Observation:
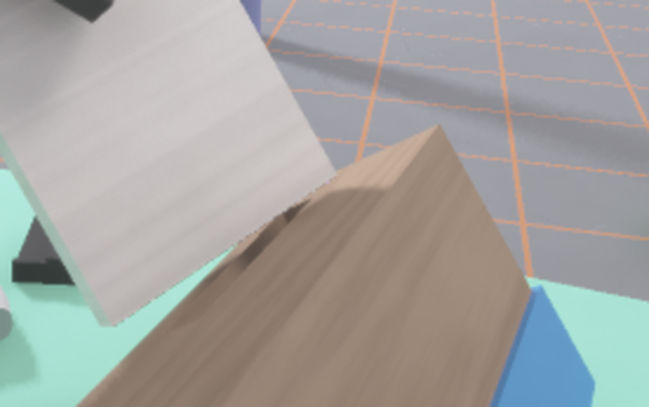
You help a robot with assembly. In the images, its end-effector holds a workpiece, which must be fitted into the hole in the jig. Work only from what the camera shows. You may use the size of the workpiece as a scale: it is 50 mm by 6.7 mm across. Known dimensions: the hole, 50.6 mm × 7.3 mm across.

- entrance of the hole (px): x=245, y=258
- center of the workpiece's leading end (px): x=224, y=248
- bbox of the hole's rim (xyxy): [162, 197, 312, 334]
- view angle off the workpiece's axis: 80°
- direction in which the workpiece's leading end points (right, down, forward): [0.49, 0.87, 0.05]
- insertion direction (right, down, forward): [0.49, 0.87, 0.05]
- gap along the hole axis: 3 mm
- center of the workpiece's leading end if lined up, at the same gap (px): x=238, y=246
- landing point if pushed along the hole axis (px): x=231, y=261
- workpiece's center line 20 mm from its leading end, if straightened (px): x=167, y=148
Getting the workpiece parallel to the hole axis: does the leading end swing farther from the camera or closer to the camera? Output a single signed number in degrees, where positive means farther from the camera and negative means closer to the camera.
0
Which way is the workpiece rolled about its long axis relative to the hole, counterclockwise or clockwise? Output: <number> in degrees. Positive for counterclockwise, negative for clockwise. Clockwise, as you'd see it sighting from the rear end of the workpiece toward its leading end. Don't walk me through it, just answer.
-35
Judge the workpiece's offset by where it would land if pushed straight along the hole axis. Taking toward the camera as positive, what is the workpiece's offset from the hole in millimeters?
-5 mm
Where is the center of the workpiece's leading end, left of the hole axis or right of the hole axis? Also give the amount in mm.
2 mm left
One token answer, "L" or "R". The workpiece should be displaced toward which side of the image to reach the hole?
R
